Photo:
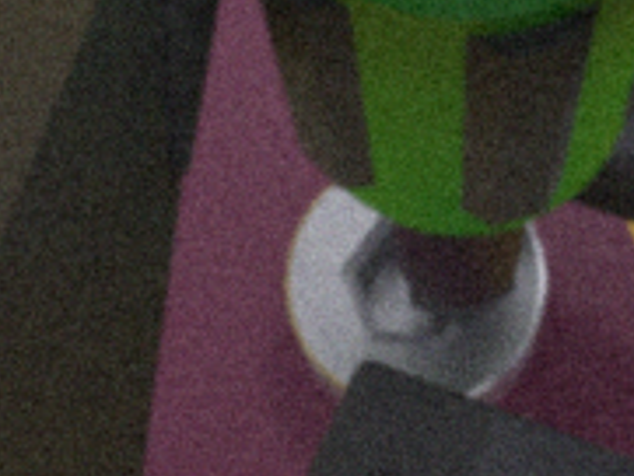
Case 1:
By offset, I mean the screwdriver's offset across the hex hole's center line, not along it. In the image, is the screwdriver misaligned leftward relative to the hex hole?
No

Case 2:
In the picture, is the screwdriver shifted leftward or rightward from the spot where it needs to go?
It's shifted rightward.

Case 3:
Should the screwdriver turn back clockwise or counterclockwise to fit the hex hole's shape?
counterclockwise

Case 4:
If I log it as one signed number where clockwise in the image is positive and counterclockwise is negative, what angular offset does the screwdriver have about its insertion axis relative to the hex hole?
16°
